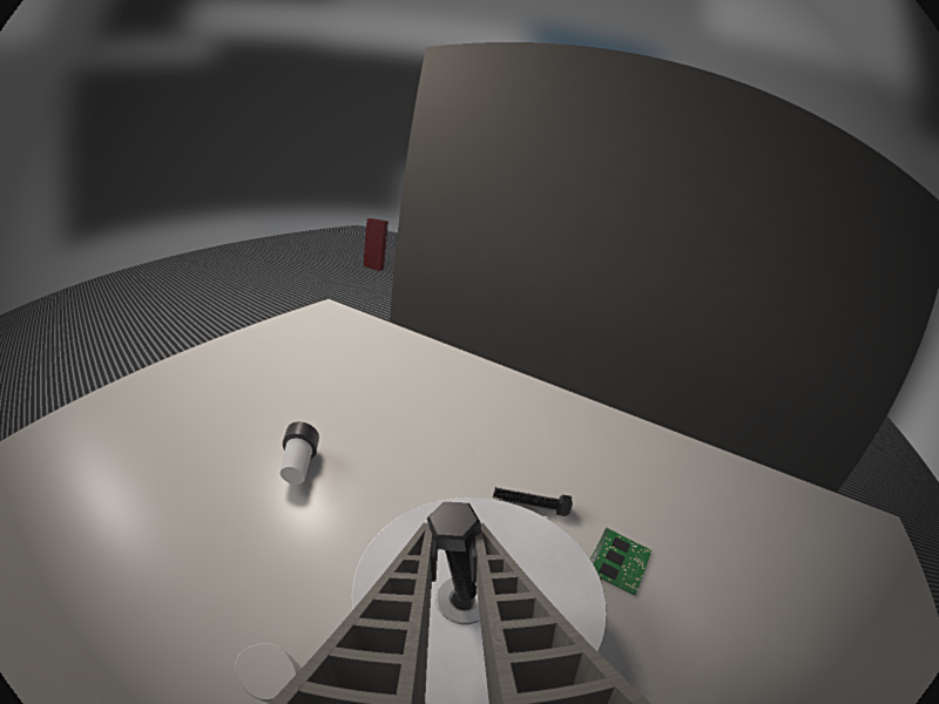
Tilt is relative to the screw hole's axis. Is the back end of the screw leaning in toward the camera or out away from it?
toward

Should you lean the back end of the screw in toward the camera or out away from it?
away

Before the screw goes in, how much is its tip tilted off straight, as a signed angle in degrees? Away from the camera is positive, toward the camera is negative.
+4°

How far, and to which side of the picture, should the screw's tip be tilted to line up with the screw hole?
12° to the left
